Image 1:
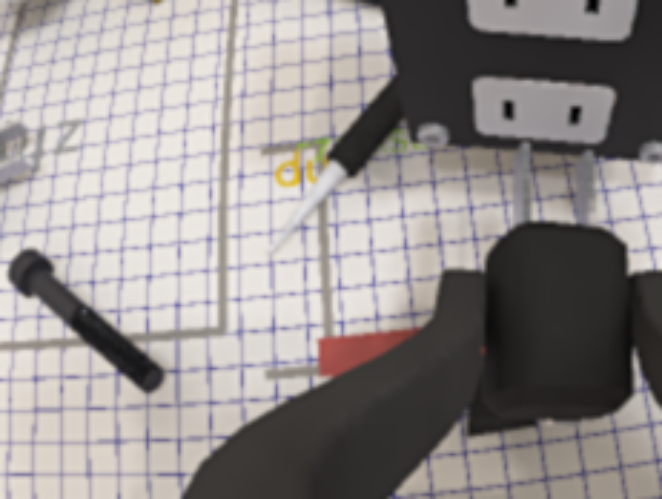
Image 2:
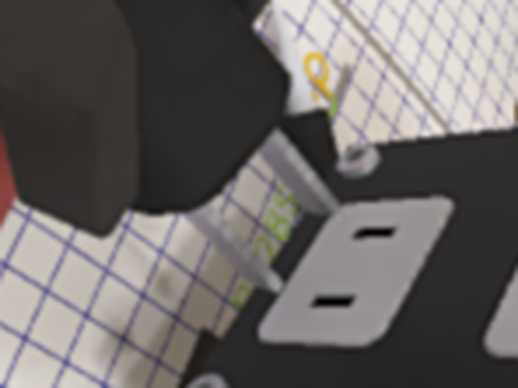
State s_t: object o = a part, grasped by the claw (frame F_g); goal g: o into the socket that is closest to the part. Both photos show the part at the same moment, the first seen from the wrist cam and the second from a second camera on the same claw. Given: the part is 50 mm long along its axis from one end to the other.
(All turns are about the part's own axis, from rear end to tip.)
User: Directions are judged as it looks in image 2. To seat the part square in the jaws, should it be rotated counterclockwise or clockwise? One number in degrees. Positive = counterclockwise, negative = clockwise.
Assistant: 15
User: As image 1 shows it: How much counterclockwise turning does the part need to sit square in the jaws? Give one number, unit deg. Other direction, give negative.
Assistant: 15
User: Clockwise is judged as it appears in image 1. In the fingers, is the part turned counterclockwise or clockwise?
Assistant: Clockwise
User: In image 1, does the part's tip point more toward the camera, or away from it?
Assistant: Away
